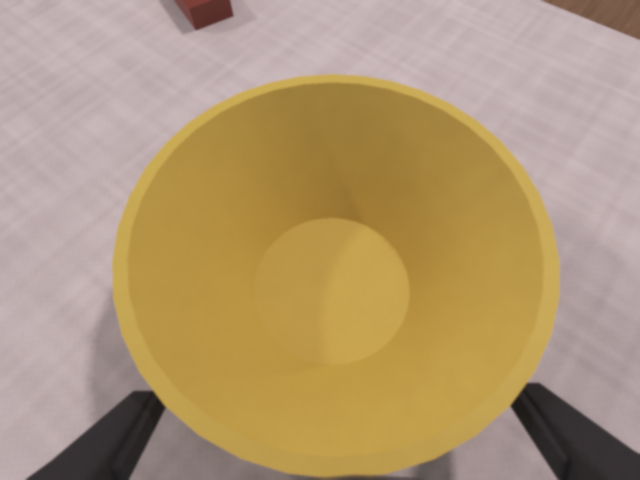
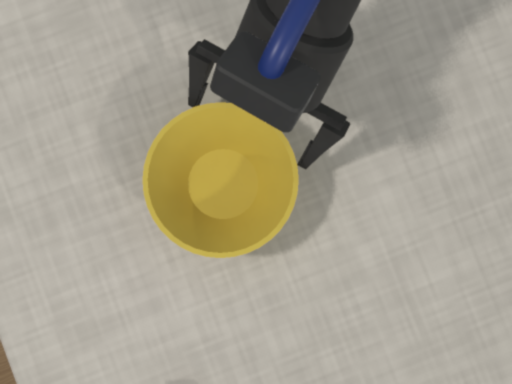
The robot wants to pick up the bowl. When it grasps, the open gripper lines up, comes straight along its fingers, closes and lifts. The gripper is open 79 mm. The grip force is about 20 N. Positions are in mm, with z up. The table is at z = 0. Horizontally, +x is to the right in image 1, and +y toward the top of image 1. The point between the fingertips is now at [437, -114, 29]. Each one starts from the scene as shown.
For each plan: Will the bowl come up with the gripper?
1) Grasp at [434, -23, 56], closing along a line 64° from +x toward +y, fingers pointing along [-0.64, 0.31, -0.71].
No
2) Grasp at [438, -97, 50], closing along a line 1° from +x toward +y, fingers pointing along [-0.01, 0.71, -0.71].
No
